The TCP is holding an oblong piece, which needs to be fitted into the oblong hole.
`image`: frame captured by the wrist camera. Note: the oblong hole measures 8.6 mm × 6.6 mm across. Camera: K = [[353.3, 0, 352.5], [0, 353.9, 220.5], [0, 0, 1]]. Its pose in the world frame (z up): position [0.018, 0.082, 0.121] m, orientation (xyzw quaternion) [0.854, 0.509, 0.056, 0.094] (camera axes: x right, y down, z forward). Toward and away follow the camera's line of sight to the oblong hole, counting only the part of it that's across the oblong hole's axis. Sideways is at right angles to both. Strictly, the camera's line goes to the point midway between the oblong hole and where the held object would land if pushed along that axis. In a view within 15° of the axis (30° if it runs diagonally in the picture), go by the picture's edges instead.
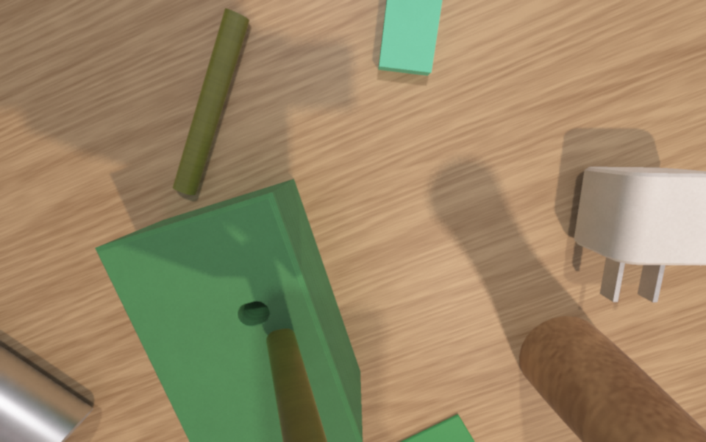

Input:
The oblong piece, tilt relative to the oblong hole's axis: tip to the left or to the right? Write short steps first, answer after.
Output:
Tip at (280, 338)
30 mm back along its center line: (303, 434)
If it were straight, that would be at (247, 429)
The difference has a component of 54.0 px to the right
At about 5.48 px/mm, that's 54.0 / 5.48 = 9.9 mm
Its tail end leans asin(9.9 / 30) = 19° that way, so its tip points to the left
So: left
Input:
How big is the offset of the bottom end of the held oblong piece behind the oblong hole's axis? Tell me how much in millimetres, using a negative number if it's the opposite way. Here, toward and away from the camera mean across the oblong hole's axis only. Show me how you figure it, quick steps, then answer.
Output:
Tip at (280, 338), oblong hole at (253, 314)
Gap along the axis ≈ 2.8 mm
Pushed straight in, it lands at (282, 332)
Its miss has a component of 5.6 px away from the viewer
Scale that way ≈ 3.41 px/mm
Offset = 5.6 / 3.41 = 1.6 mm
So: 1.6
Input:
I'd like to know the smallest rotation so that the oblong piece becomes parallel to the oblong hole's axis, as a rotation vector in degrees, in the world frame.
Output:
[14, -13, 0]
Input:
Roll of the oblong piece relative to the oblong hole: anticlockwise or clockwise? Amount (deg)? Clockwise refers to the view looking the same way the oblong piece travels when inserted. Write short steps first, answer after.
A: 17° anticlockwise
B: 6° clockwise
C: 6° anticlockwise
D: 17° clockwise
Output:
Across its tip, its midline runs from (266, 341) to (295, 335)
Matched to the oblong hole, that would run from (267, 344) to (294, 332)
So it's rolled about 17° clockwise
So: D
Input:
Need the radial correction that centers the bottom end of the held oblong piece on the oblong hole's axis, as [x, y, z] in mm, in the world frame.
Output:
[-8.4, -4.1, 0.0]
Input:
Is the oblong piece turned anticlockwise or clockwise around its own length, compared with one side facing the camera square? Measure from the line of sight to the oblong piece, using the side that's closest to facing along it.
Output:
clockwise
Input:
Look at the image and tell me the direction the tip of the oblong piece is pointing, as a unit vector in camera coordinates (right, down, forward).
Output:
[-0.32, -0.29, 0.90]
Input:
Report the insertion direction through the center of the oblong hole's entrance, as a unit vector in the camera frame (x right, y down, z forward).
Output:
[0.00, -0.22, 0.98]
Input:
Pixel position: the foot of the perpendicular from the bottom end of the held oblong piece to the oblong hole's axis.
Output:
(250, 319)
